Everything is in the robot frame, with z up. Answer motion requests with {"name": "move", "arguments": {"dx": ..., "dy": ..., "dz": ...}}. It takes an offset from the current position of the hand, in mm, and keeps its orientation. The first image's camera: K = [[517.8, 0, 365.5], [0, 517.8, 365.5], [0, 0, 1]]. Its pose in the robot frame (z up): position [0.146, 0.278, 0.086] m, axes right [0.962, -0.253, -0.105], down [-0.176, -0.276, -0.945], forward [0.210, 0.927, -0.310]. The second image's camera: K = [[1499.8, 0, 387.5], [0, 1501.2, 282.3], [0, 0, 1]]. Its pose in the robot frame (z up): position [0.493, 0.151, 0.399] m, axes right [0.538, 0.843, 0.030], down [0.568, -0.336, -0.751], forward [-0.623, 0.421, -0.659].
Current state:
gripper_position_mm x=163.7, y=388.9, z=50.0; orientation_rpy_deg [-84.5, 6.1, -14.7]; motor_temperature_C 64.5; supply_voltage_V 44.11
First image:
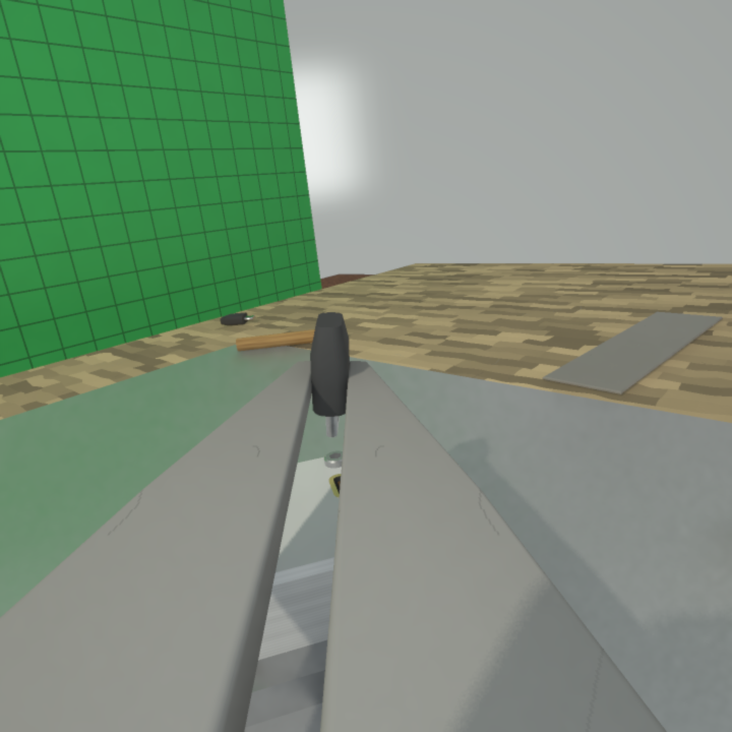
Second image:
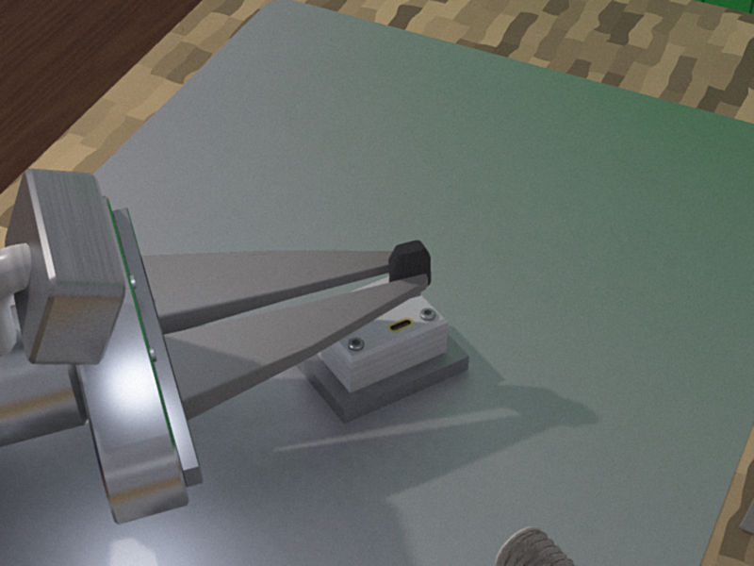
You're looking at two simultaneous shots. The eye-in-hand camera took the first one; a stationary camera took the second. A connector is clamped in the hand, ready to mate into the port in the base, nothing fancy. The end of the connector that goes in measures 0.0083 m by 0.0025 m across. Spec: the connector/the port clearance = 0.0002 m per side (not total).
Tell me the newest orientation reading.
[-84.5, 6.1, -14.7]
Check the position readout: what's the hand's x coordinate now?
163.7
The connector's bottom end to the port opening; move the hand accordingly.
{"name": "move", "arguments": {"dx": -0.2, "dy": -3.7, "dz": -12.7}}
